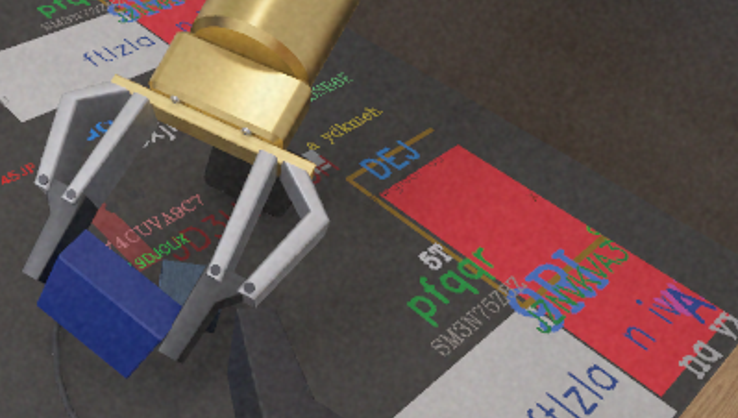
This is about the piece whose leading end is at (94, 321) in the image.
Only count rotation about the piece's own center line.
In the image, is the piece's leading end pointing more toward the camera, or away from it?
toward
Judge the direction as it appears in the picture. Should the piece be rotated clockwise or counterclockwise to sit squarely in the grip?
counterclockwise
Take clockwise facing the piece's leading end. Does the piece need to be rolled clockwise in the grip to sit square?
no
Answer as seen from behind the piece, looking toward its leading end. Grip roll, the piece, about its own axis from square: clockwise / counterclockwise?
counterclockwise
